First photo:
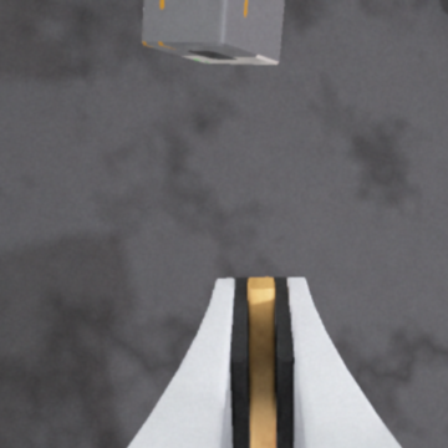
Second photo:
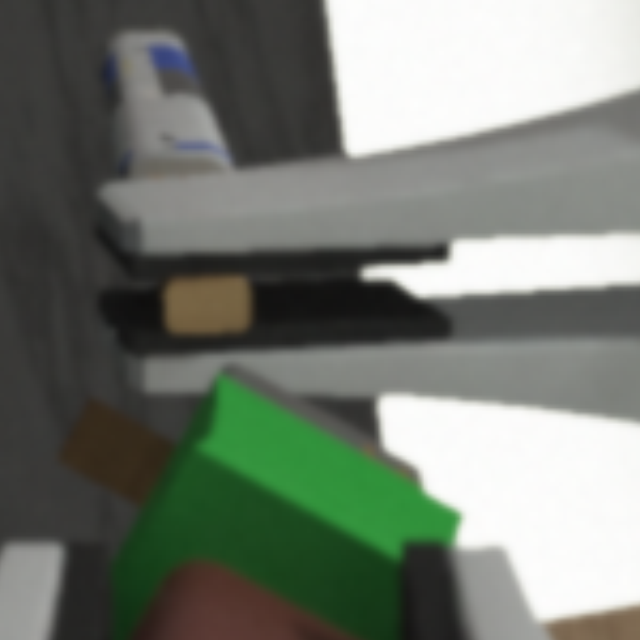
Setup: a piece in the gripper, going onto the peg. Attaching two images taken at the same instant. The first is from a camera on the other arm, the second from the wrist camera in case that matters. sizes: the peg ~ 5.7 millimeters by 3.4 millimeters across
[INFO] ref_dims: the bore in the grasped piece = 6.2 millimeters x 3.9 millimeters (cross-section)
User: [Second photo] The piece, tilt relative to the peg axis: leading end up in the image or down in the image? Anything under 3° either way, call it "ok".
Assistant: down
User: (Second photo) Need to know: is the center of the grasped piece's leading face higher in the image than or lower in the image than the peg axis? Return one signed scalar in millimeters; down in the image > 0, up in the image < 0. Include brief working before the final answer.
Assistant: Leading end at x=282, y=495, peg at x=207, y=307
Gap along the axis ≈ 28.0 mm
Pushed straight on, it lands at x=248, y=381
Its miss has a component of 74.8 px down in the image
Scale that way ≈ 14.41 px/mm
Offset = 74.8 / 14.41 = 5.2 mm
Answer: +5.2
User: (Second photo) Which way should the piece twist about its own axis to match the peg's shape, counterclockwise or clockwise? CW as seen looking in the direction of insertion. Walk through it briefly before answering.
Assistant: Across its leading end, its midline runs from x=181, y=439 to x=381, y=550
Matched to the peg, that would run from x=167, y=496 to x=397, y=495
So it's rolled about 30° clockwise
Answer: counterclockwise
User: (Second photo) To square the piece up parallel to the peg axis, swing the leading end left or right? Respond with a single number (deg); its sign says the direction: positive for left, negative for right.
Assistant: +6
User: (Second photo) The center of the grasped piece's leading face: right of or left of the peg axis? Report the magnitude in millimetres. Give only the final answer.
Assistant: 2.8 mm right
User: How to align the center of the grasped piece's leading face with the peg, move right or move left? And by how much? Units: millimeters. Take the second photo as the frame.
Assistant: 2.8 mm left
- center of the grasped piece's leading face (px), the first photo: x=212, y=55
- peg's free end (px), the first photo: x=261, y=283
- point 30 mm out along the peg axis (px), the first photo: x=257, y=38
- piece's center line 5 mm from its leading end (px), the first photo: x=215, y=9
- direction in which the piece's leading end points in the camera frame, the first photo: [-0.09, 0.98, 0.19]
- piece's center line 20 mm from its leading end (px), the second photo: x=274, y=568
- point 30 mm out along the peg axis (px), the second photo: x=236, y=417
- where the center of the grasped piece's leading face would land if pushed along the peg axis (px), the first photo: x=219, y=289
